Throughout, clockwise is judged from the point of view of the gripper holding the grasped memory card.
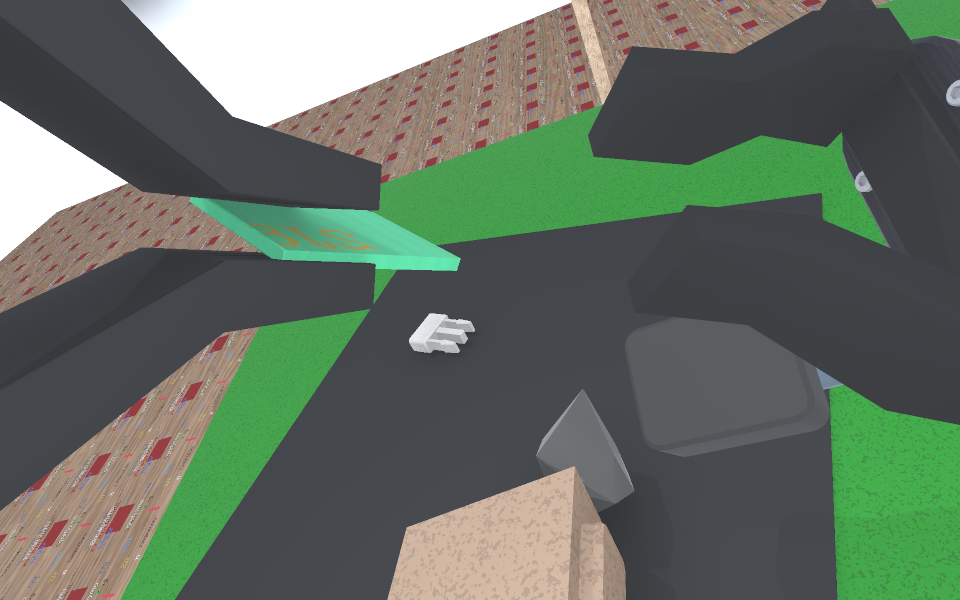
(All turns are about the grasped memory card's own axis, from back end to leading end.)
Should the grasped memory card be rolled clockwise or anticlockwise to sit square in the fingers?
Anticlockwise
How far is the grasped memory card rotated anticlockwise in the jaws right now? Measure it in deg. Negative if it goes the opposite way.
-18
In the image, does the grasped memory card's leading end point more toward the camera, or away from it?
Away
